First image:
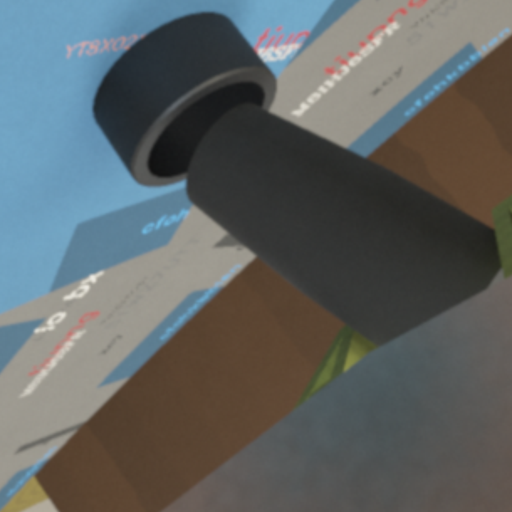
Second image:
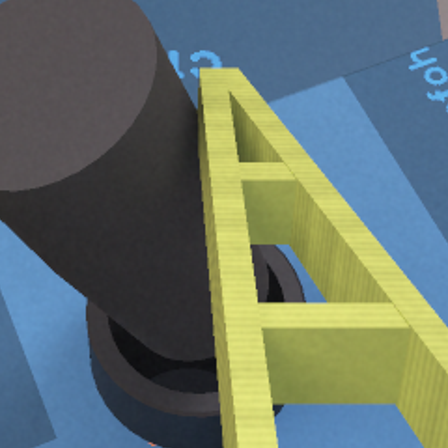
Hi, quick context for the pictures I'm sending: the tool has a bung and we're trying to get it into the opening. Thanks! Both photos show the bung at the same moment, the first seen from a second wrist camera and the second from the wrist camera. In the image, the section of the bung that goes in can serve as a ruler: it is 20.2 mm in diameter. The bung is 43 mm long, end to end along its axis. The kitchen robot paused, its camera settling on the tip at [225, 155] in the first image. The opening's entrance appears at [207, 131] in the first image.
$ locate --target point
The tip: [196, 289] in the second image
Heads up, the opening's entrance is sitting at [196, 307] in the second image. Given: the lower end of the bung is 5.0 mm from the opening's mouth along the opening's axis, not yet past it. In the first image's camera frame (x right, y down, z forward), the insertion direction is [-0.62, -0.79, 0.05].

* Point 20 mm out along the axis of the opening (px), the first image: [285, 236]
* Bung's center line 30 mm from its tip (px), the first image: [397, 264]
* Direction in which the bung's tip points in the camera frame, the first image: [-0.84, -0.53, 0.14]
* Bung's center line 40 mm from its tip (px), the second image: [51, 97]
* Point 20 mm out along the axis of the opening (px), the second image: [201, 223]
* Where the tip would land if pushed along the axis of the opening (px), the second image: [195, 308]
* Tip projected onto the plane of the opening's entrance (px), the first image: [207, 130]
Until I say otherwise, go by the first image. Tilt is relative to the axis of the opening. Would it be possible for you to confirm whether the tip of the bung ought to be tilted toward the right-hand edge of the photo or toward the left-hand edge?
It ought to be tilted toward the right-hand edge.
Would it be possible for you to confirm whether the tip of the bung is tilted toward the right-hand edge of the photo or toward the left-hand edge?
It is tilted toward the left-hand edge.
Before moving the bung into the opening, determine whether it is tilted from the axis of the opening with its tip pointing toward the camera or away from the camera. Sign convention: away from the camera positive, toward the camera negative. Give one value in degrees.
7
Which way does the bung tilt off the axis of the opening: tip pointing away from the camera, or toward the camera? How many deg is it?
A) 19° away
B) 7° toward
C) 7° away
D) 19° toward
C
